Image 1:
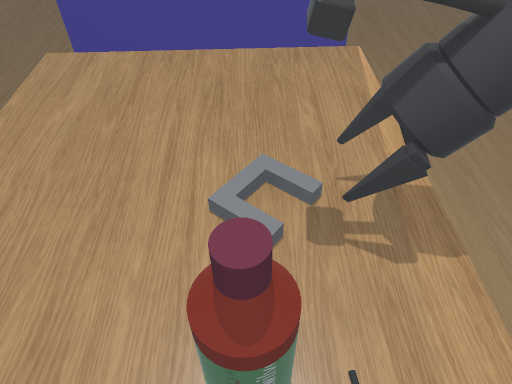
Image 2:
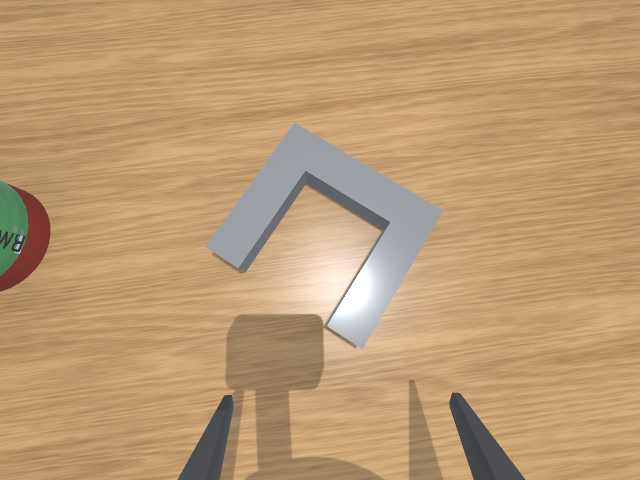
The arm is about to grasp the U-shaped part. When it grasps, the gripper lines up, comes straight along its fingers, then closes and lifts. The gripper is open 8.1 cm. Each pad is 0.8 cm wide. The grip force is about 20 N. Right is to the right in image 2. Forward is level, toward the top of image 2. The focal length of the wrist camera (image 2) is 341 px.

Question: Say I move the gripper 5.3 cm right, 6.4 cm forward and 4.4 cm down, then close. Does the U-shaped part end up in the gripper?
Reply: No.

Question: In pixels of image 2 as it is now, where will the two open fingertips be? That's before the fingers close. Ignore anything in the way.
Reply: (357, 250) and (506, 250)

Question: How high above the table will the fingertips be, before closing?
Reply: 0.5 cm
